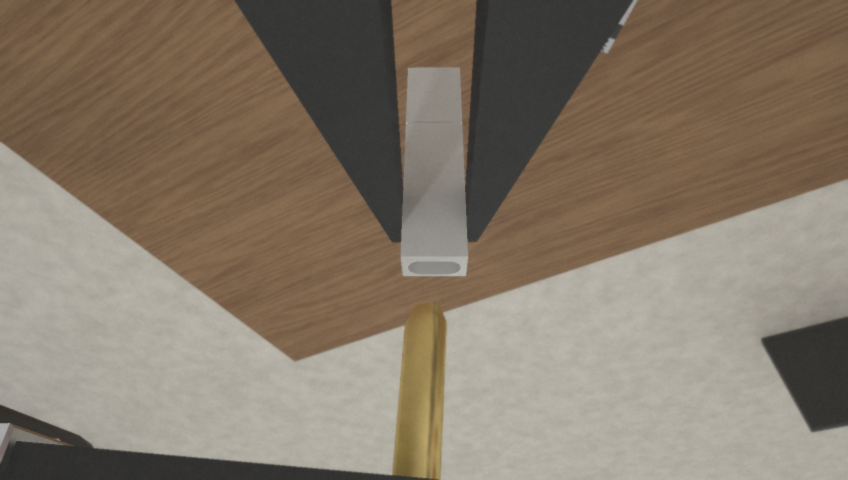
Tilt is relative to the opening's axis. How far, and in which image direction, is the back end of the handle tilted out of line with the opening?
3.0° to the left
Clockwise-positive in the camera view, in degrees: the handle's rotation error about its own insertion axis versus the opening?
-32.0°
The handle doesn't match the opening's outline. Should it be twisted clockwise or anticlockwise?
clockwise
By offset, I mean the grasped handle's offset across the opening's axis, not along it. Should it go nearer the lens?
Yes
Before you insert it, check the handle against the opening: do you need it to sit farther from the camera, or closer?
Closer
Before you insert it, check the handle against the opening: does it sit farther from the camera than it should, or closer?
Farther
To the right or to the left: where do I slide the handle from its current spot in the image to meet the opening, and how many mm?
To the right, 1.5 mm
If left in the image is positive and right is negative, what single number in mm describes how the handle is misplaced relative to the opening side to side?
+1.5 mm
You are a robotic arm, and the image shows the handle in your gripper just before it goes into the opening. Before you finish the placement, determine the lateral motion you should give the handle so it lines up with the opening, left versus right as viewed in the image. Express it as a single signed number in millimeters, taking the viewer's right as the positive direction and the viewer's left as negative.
+1.5 mm
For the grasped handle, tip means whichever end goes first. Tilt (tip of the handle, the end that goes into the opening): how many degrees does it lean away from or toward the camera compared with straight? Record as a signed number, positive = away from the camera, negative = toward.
-1.5°
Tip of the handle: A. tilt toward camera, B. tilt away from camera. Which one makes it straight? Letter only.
B
